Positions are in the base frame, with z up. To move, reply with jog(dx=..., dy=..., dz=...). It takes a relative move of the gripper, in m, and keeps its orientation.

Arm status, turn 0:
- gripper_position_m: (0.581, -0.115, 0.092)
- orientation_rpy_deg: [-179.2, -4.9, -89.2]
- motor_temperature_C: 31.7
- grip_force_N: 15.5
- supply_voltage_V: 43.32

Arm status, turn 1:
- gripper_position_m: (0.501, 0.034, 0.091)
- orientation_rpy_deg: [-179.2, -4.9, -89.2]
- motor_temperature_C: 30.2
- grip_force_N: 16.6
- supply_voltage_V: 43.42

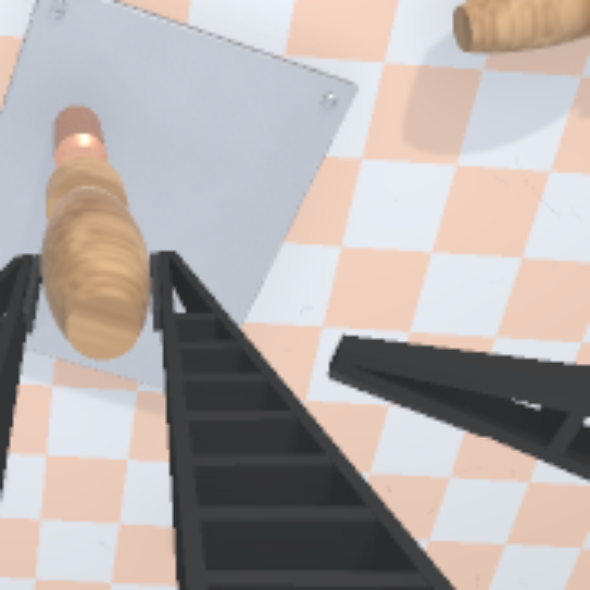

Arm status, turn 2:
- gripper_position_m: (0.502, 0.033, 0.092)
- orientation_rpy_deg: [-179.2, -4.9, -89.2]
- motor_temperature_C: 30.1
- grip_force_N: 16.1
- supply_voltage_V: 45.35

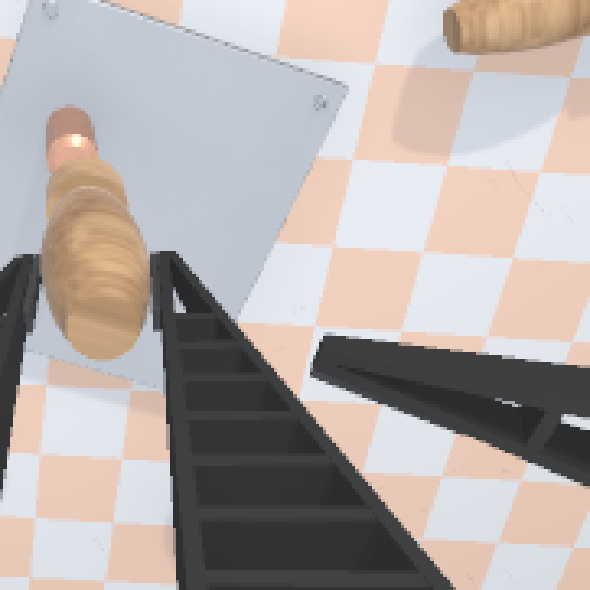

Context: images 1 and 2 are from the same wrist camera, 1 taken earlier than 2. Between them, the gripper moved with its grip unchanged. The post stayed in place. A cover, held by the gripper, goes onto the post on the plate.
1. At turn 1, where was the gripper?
(0.501, 0.034, 0.091)

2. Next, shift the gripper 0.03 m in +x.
jog(dx=0.030, dy=0.000, dz=0.000)
